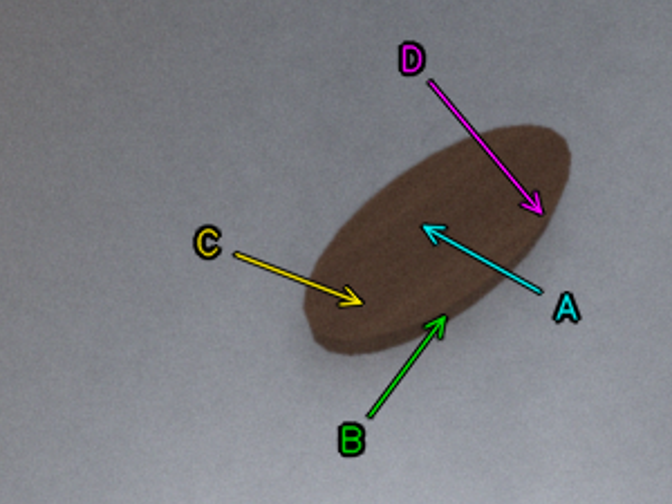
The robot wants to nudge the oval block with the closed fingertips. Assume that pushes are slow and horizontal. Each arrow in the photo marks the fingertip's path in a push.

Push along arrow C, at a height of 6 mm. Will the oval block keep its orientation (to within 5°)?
No.
